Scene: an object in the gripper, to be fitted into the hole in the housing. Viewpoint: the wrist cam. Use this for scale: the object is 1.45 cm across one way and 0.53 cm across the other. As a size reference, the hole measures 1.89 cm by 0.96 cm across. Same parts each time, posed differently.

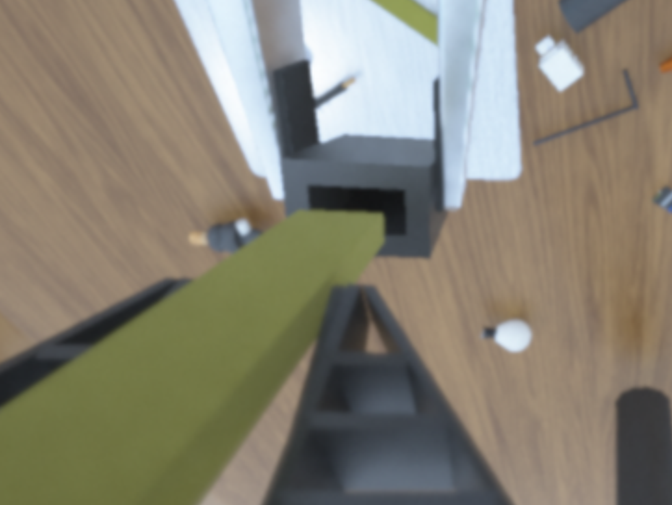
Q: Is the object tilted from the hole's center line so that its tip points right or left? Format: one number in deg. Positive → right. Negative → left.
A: 0
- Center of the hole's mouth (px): [358, 210]

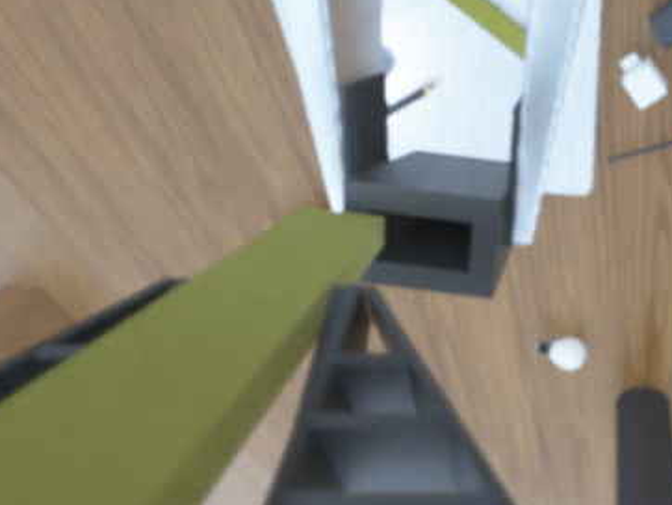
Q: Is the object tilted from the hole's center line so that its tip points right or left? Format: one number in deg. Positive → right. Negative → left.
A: -8
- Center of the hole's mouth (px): [419, 241]

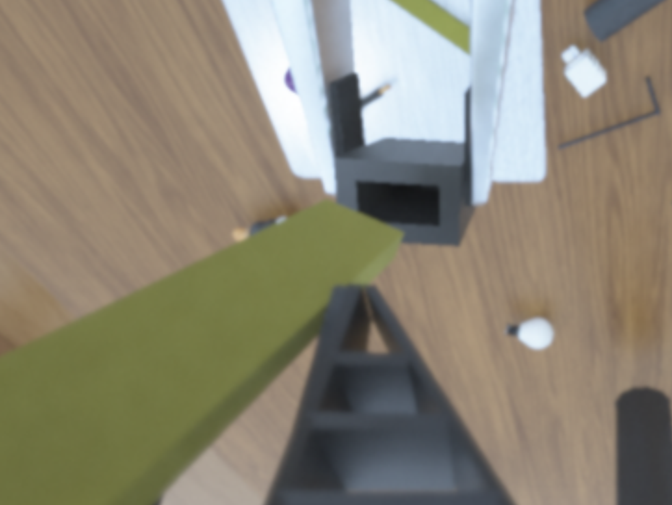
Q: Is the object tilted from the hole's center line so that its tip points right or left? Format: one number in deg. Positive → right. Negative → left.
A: 3
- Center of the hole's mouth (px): [398, 203]

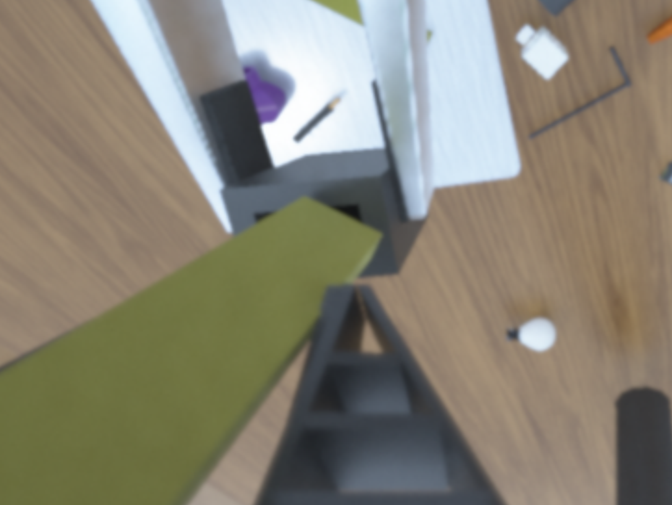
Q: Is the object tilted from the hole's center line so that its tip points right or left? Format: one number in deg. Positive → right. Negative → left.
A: 0
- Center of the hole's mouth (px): [312, 233]

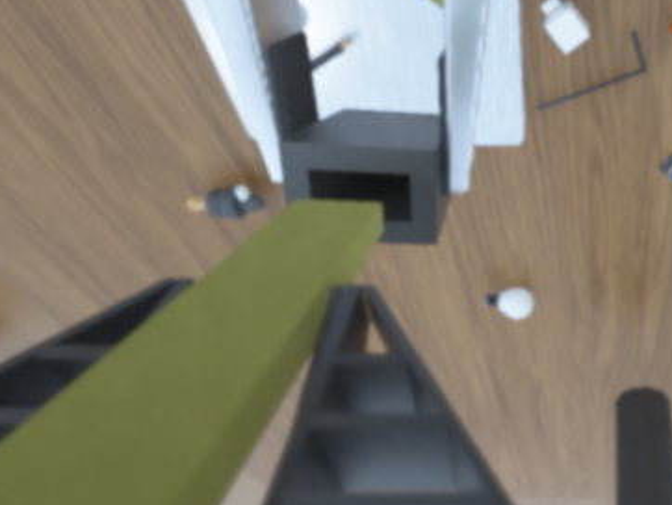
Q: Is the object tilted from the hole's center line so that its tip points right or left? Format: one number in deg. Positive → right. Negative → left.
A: 0
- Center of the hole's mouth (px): [360, 196]

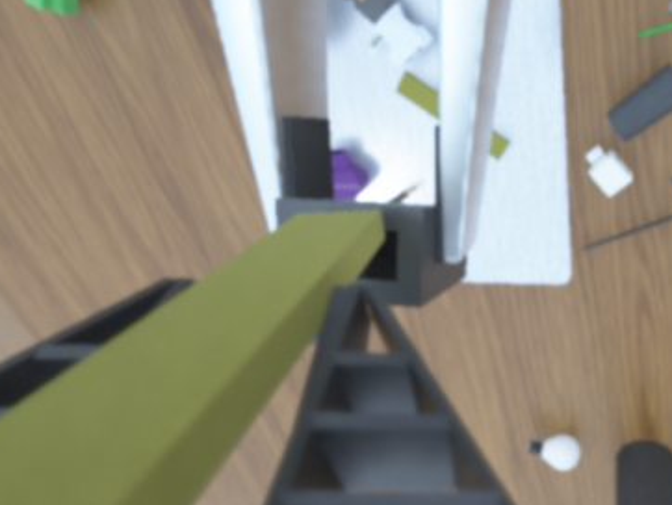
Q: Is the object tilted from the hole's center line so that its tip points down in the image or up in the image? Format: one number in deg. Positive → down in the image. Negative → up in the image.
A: -14
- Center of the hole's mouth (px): [348, 253]

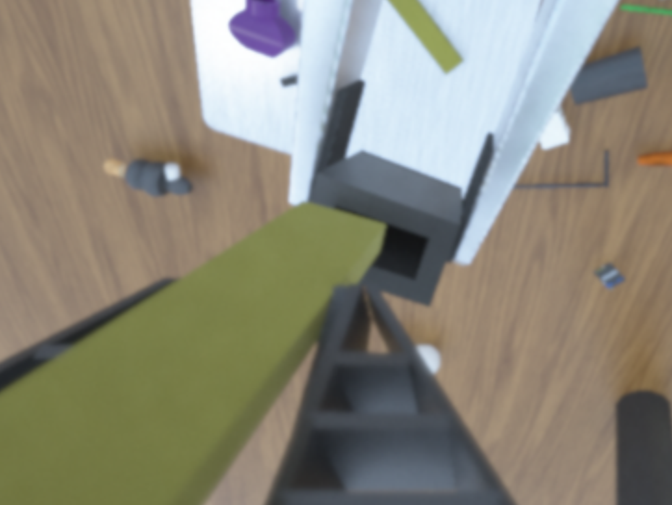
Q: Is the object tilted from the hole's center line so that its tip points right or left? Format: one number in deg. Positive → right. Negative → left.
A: 3
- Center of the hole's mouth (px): [376, 244]
